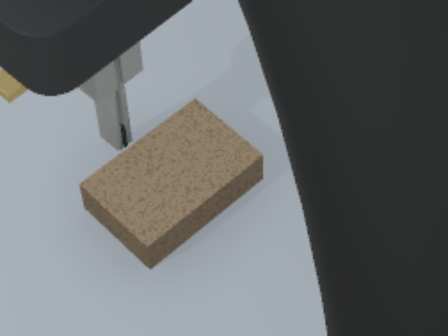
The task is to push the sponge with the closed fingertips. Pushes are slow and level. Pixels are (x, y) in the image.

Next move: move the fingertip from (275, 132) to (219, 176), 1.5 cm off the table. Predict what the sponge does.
It slides, and turns clockwise by about 10° (seen from above).
